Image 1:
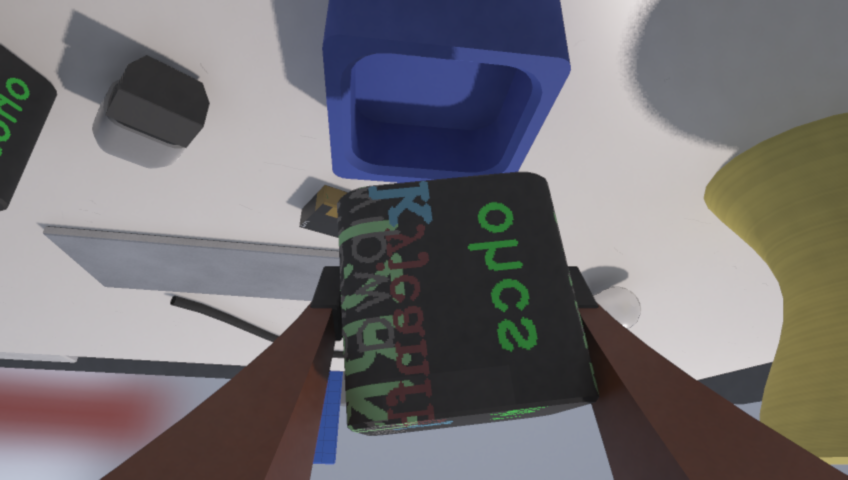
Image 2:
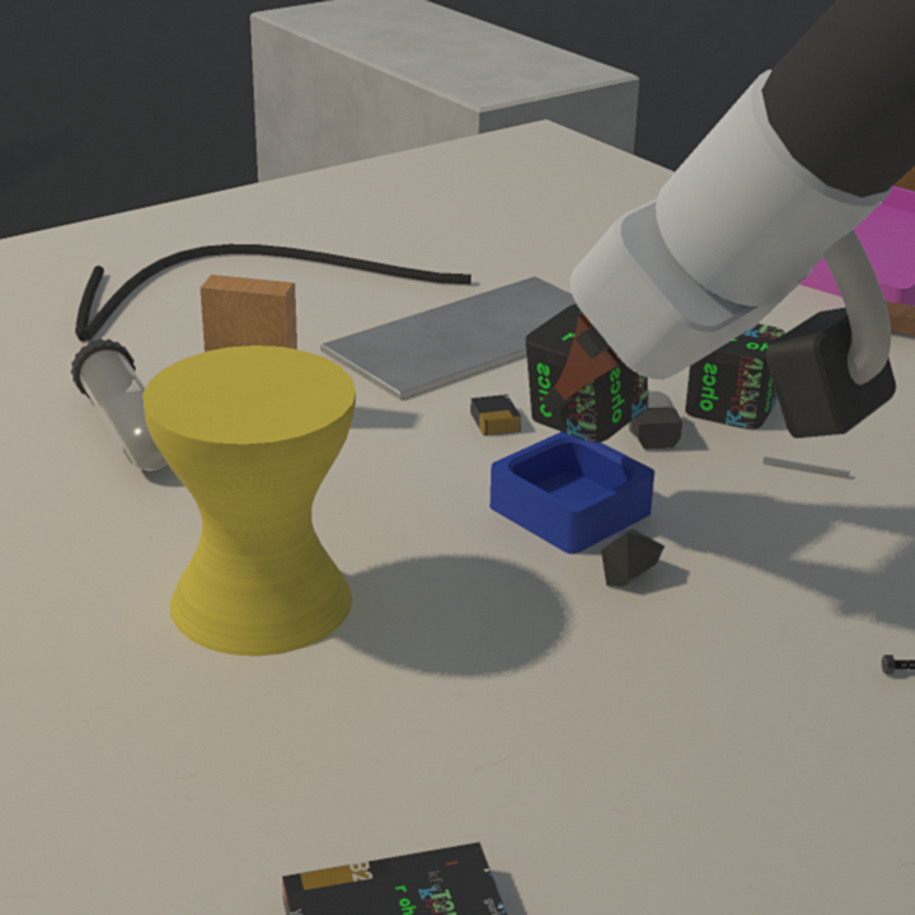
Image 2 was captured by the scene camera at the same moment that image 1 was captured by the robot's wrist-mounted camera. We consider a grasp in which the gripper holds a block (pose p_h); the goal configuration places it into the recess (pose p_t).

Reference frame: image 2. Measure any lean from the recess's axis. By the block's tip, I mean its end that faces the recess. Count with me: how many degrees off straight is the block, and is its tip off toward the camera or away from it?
4 degrees, away from the camera.
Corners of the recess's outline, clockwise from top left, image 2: (504, 465), (571, 435), (641, 470), (574, 504)

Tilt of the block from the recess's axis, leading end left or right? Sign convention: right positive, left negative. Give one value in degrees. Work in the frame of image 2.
6

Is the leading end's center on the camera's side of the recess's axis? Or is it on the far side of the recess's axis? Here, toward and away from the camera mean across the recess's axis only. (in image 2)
Camera's side

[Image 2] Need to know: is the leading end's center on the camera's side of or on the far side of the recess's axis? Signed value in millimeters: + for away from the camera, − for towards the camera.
-6
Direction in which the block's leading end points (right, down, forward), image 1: [-0.11, -0.91, 0.39]

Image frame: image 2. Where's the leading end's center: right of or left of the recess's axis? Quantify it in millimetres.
Right, 6 mm

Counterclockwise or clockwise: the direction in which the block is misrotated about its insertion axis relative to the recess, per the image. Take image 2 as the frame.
counterclockwise
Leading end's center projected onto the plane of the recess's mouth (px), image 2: (585, 475)
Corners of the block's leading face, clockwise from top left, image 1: (335, 188), (550, 168), (514, 249), (360, 265)
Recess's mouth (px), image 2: (572, 468)
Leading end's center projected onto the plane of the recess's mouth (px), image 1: (440, 107)
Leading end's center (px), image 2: (590, 411)
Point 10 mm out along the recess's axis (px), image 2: (574, 448)
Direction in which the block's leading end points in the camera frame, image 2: [0.10, 0.83, 0.56]
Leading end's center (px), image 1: (440, 224)
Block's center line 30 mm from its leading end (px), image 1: (459, 367)
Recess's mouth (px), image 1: (434, 128)
